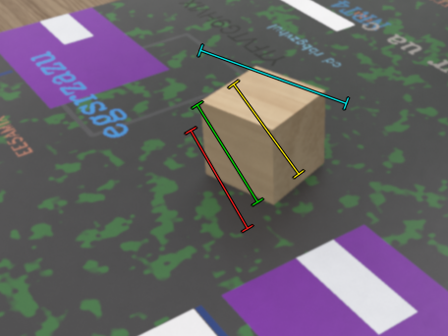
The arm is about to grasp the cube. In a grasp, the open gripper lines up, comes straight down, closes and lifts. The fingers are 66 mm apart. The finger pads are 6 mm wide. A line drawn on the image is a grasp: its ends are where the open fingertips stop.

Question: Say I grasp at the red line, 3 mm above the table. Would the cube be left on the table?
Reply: Yes
